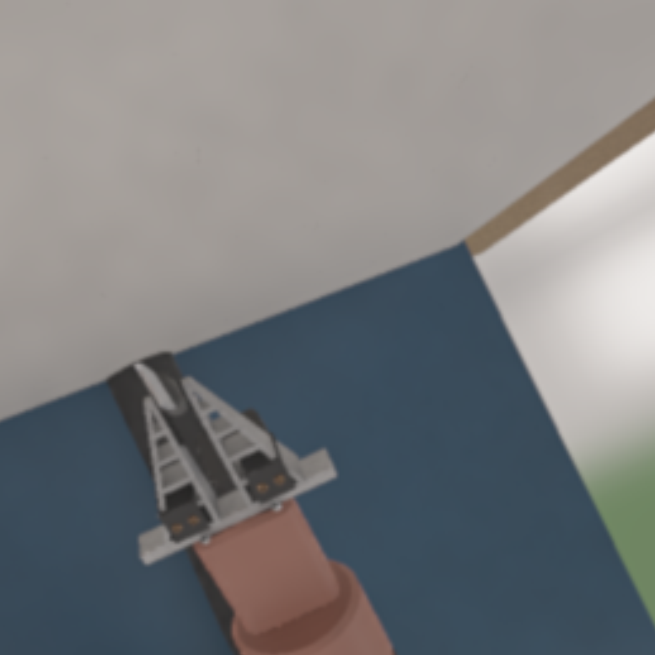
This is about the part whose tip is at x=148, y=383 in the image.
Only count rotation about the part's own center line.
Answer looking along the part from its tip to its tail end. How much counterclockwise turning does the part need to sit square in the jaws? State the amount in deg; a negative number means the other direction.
-6.6
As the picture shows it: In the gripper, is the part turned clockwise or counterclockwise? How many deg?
6.6° counterclockwise
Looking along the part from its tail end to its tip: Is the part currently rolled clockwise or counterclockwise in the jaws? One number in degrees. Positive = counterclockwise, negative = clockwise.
-6.6
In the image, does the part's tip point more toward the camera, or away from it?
toward
